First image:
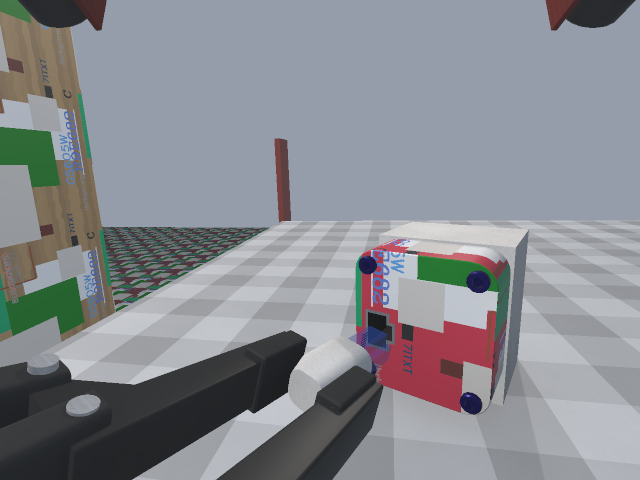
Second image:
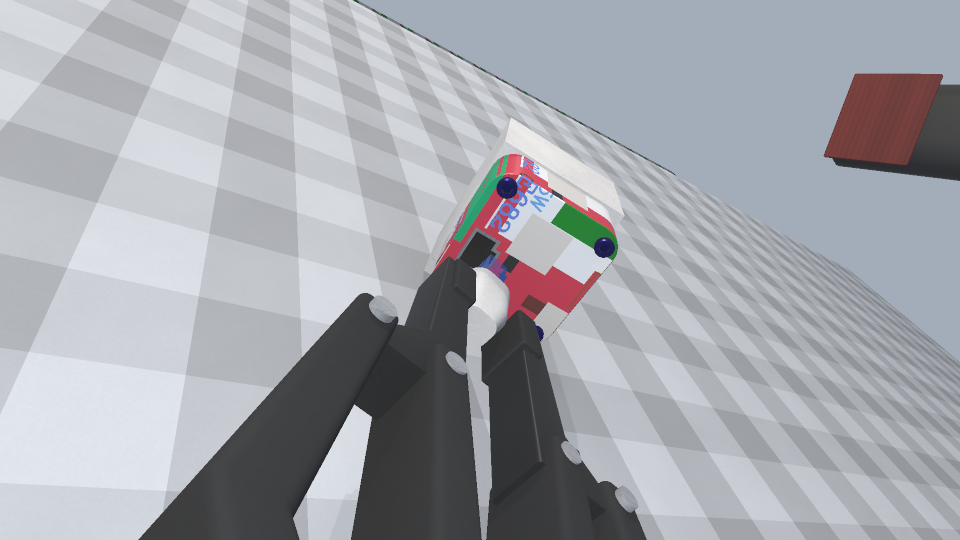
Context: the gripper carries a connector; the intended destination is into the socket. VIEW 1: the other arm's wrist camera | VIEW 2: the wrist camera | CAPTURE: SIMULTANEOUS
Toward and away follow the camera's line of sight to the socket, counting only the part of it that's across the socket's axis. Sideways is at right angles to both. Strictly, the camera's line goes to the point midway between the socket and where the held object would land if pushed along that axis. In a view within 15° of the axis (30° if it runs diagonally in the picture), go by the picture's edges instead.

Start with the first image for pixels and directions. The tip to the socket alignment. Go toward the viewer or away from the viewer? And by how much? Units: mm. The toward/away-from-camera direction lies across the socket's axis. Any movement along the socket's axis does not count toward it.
Away, 3 mm
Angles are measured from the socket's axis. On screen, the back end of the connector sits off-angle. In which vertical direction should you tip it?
Down
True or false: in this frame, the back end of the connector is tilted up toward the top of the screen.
True
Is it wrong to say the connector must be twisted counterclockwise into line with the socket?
No
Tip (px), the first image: [375, 345]
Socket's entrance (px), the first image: [377, 330]
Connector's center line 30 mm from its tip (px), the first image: [318, 383]
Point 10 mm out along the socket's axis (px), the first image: [363, 341]
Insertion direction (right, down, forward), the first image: [0.58, -0.19, 0.79]
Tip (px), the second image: [486, 272]
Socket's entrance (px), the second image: [476, 251]
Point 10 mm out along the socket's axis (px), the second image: [473, 265]
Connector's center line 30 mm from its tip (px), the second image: [475, 316]
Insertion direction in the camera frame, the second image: [0.11, -0.47, 0.88]
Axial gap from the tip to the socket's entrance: 10 mm
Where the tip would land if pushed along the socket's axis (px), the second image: [489, 258]
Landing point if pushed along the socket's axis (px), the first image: [389, 332]
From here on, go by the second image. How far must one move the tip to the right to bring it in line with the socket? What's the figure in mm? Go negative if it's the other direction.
-4
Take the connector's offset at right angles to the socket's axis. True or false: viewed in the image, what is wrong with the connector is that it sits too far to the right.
True
